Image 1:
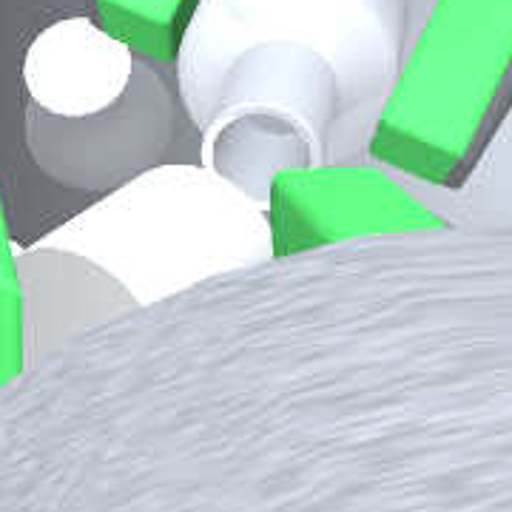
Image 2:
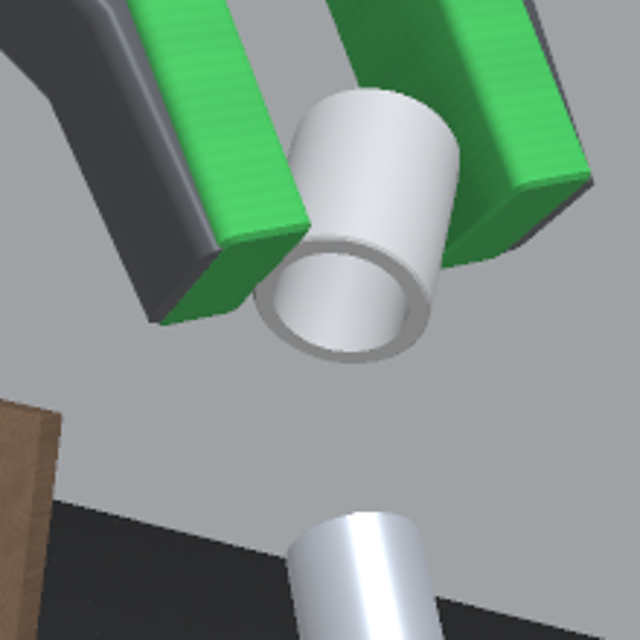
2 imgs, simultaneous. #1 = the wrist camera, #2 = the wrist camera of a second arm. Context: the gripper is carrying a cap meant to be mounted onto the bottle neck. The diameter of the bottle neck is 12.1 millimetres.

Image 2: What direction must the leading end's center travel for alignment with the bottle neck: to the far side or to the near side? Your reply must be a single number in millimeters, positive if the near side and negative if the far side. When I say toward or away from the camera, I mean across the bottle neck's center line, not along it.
-0.5
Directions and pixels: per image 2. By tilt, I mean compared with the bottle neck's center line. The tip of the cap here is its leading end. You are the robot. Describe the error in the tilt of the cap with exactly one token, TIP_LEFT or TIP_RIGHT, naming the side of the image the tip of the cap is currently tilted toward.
TIP_LEFT
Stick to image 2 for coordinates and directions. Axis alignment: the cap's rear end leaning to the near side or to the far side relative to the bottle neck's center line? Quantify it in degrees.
far side, 9 degrees
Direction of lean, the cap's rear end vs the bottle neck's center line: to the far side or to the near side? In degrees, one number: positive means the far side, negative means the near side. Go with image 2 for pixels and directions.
9
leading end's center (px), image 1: [196, 253]
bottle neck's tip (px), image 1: [260, 158]
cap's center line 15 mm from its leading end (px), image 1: [104, 321]
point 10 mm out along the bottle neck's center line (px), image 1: [247, 201]
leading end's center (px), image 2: [340, 304]
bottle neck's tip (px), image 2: [352, 546]
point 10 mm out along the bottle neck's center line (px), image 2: [334, 451]
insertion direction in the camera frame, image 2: [0.13, 0.90, -0.42]
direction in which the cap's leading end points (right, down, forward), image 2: [-0.23, 0.85, -0.48]
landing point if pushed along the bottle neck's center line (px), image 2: [388, 535]
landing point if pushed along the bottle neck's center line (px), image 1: [235, 137]
